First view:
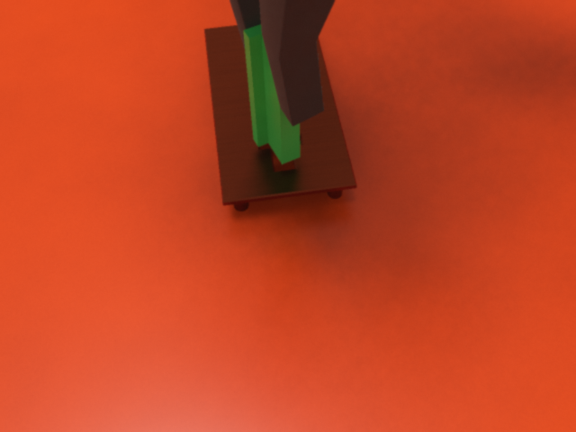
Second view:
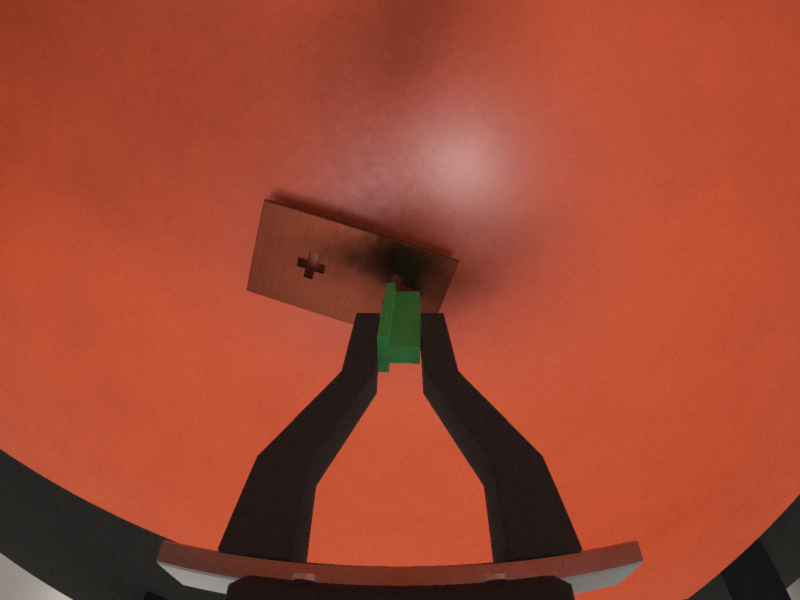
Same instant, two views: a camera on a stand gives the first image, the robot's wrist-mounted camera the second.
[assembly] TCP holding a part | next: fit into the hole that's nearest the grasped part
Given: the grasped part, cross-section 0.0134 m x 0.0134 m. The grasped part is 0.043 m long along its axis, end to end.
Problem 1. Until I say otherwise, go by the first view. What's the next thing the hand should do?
Twist the part 18 deg clockwise, as seen from its tail end. Then push it straight in.
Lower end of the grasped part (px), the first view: (281, 146)
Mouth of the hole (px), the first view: (282, 152)
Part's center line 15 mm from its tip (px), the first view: (280, 112)
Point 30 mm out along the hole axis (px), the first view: (278, 84)
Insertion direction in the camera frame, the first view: [0.02, 0.56, 0.83]
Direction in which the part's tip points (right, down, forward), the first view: [0.02, 0.56, 0.83]
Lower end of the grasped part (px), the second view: (403, 298)
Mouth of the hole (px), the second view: (403, 294)
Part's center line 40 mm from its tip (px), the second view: (399, 350)
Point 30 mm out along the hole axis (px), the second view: (400, 330)
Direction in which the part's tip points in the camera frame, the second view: [0.04, -0.41, 0.91]
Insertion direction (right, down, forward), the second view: [0.04, -0.42, 0.91]
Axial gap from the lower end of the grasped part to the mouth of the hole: 3.3 mm
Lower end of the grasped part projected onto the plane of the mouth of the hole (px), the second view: (403, 295)
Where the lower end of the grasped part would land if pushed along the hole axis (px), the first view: (281, 152)
